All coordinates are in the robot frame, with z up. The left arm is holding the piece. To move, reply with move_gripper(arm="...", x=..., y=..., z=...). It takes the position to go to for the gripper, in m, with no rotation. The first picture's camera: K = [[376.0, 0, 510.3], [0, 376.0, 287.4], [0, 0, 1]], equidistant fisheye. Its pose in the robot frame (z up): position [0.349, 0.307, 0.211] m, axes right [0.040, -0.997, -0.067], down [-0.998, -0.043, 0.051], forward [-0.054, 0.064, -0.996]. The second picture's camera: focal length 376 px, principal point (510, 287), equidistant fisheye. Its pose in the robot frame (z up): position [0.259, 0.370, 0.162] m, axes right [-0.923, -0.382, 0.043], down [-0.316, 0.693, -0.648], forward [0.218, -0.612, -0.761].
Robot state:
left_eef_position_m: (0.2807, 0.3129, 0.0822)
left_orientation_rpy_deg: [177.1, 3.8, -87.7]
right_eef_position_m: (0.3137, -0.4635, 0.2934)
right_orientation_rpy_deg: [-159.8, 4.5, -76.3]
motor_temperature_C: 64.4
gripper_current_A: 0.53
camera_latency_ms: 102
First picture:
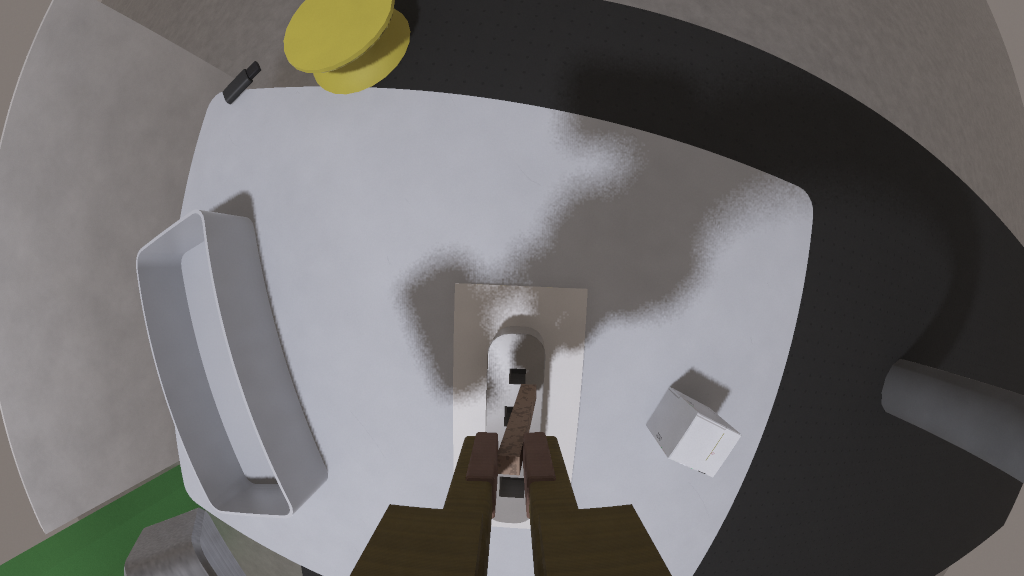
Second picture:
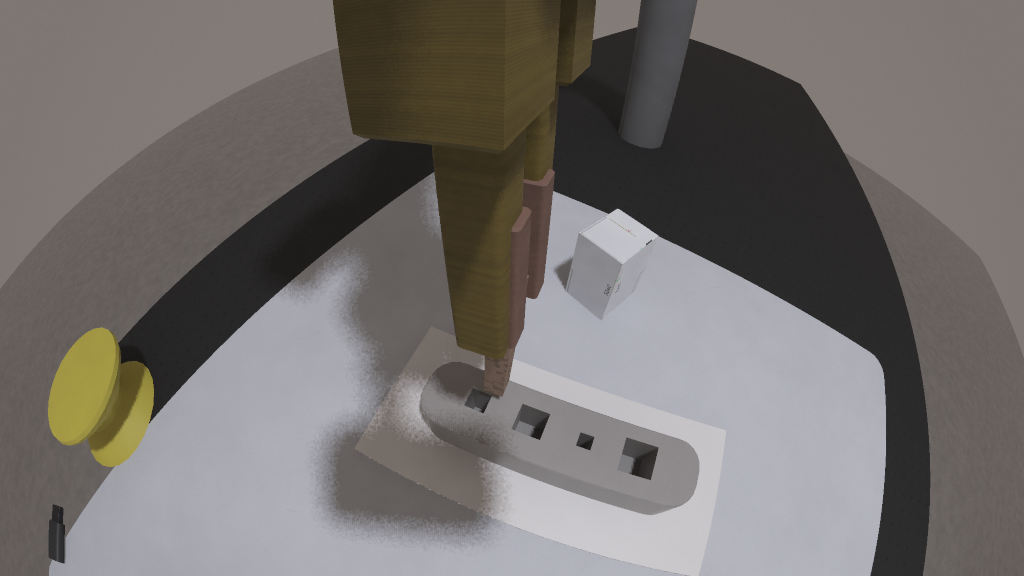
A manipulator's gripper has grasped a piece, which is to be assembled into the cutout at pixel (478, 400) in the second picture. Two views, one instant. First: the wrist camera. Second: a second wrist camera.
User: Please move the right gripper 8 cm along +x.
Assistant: move_gripper(arm="right", x=0.3937, y=-0.4635, z=0.2934)

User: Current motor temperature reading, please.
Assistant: 64.4 C

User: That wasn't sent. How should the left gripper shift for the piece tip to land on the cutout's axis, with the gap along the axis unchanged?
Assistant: move_gripper(arm="left", x=0.2863, y=0.3196, z=0.0822)
